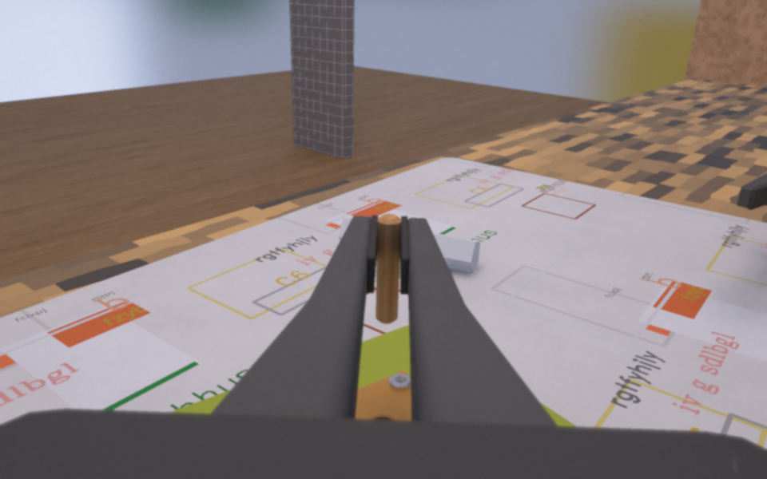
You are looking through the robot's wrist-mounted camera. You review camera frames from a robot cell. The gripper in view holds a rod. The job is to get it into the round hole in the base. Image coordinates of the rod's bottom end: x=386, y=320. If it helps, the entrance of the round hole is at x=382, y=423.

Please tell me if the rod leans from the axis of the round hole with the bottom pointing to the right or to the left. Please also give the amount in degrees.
0.0°
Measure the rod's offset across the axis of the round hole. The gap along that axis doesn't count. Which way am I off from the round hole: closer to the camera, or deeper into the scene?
Deeper into the scene.
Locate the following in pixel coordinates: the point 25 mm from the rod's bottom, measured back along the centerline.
x=389, y=231
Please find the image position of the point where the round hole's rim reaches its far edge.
x=383, y=415
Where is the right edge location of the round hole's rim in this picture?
x=396, y=424
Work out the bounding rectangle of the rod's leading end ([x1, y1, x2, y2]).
[379, 316, 393, 324]
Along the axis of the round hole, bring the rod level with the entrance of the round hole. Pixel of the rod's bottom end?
x=383, y=418
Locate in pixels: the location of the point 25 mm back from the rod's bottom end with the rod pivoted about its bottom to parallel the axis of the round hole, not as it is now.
x=389, y=231
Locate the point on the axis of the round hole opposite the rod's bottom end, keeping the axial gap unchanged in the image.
x=386, y=324
